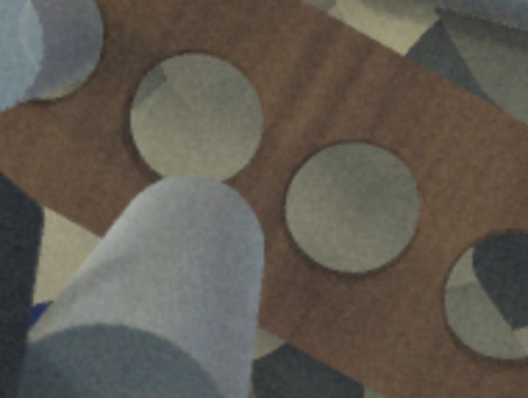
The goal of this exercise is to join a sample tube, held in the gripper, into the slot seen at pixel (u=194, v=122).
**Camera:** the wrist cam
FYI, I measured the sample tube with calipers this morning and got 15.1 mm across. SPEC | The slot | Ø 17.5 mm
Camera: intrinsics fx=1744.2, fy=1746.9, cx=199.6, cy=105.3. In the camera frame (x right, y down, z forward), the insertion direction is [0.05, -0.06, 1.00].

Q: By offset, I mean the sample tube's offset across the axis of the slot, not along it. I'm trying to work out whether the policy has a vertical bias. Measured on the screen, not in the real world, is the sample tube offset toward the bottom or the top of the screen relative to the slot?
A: Bottom
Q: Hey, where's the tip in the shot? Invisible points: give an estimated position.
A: (190, 248)
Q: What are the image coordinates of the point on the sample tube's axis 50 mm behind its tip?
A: (148, 348)
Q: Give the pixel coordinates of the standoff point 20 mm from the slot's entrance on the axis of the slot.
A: (184, 135)
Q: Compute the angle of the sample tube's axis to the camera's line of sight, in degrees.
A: 9°
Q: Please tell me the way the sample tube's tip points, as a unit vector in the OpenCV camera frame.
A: [0.05, -0.06, 1.00]
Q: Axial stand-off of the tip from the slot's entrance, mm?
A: Can't tell exactly when looking along the axis: probably 42 to 65 mm. A look from the side would help.
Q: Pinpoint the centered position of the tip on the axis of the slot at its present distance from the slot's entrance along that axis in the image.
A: (168, 156)
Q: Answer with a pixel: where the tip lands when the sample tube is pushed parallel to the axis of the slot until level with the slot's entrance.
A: (211, 196)
